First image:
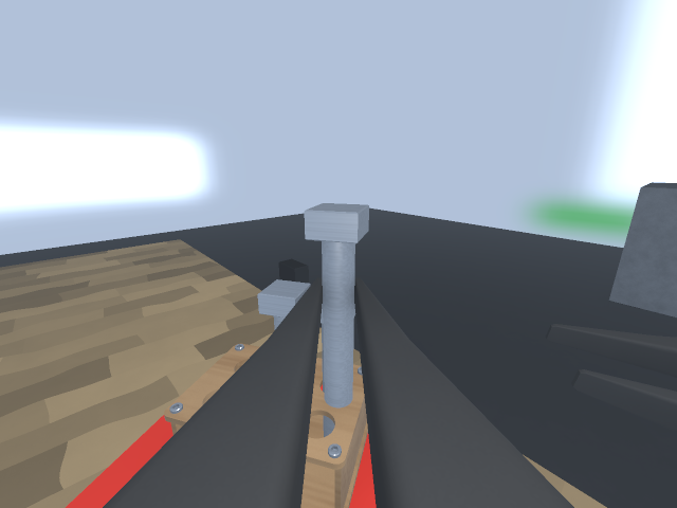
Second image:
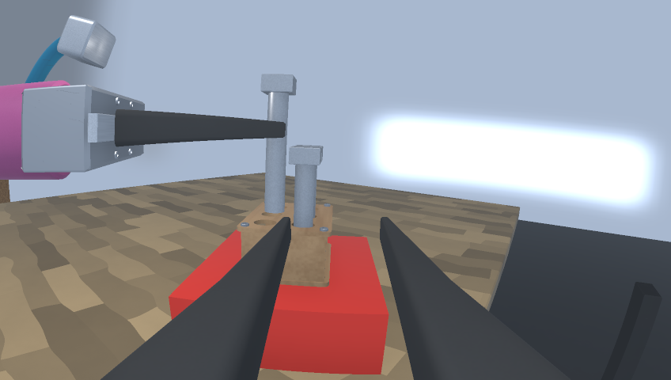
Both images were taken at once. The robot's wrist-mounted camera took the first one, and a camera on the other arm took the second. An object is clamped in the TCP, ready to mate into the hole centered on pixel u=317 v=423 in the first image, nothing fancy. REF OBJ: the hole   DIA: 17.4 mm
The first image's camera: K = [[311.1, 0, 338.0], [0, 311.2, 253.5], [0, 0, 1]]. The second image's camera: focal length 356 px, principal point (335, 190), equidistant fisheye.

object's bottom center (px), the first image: (338, 396)
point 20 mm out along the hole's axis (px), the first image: (317, 390)
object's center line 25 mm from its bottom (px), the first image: (338, 354)
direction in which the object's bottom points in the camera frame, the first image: [0.00, 0.96, 0.29]
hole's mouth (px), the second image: (265, 222)
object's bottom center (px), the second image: (274, 211)
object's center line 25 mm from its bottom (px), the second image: (275, 176)
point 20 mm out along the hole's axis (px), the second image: (265, 196)
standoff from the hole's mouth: 11 mm
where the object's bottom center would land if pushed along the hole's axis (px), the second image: (274, 225)
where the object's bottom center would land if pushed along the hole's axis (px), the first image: (338, 414)
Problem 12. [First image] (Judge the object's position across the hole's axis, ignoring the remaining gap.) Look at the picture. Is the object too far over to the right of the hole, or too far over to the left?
right
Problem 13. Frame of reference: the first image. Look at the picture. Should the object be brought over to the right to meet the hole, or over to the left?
left
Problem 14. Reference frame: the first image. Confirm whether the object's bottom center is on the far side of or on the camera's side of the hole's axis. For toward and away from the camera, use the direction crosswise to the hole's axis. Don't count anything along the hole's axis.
far side
